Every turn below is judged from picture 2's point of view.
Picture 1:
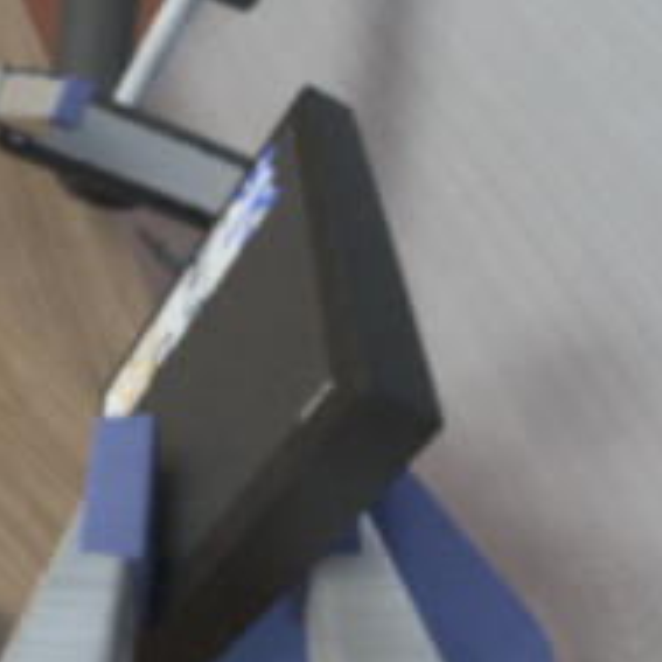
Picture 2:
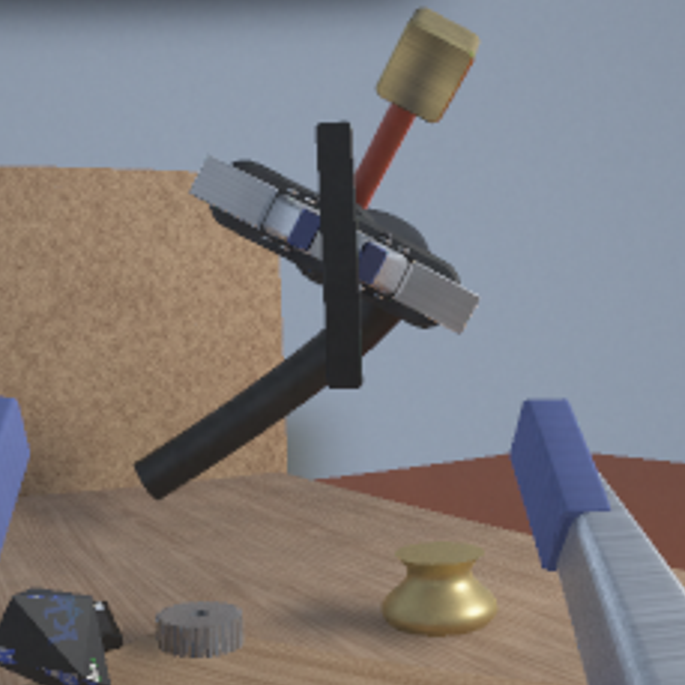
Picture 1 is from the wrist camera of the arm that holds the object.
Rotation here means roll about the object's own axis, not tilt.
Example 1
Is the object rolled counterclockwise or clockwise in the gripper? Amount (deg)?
Counterclockwise, 30 deg
